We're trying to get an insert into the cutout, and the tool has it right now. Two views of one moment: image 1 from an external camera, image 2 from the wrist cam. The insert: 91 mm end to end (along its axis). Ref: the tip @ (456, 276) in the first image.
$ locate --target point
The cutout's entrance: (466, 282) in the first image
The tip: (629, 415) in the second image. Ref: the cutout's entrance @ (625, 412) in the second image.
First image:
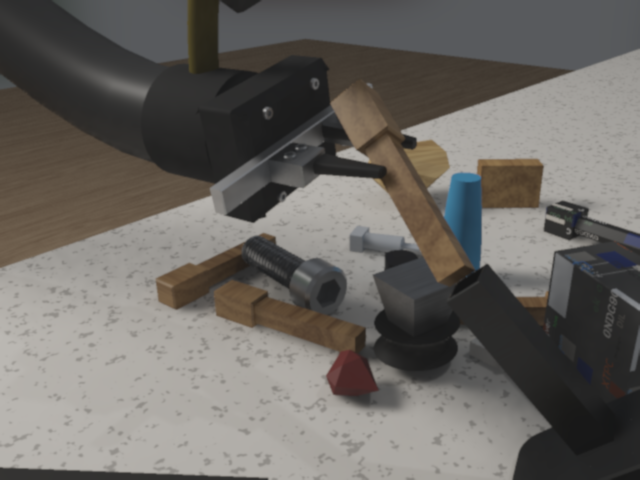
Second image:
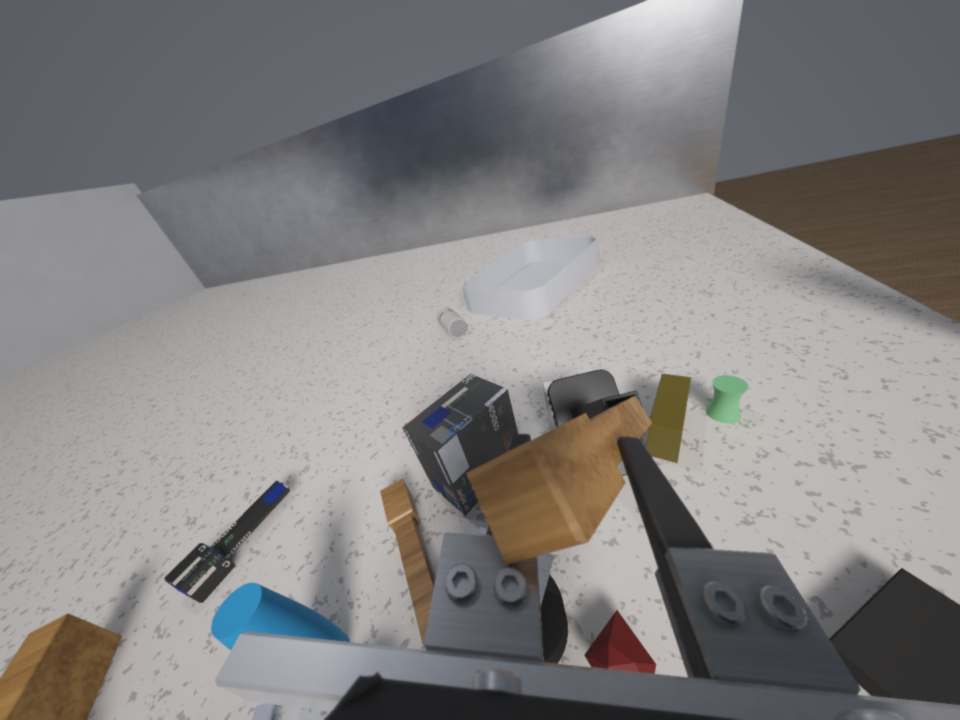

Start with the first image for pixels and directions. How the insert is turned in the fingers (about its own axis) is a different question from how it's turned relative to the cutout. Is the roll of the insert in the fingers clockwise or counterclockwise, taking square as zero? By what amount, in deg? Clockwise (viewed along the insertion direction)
31.9° counterclockwise
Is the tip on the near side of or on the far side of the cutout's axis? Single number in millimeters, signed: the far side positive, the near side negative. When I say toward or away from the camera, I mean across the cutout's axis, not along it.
0.6
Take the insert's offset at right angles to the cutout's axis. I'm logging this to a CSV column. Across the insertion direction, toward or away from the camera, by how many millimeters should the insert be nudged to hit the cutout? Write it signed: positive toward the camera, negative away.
0.6
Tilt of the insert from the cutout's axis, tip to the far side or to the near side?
near side
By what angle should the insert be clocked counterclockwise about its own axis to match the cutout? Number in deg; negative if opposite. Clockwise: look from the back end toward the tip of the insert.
-13.9
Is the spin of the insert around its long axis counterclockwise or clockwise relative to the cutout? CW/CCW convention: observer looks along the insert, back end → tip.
counterclockwise
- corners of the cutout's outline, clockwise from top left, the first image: (457, 282), (483, 266), (476, 281), (450, 297)
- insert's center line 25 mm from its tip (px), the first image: (425, 221)
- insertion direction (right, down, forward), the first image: [0.65, 0.76, 0.04]
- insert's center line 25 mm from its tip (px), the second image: (614, 427)
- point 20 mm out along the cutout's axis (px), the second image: (644, 409)
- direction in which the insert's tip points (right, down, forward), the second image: [0.58, -0.02, 0.81]
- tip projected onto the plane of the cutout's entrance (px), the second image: (626, 415)
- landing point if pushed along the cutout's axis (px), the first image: (463, 284)
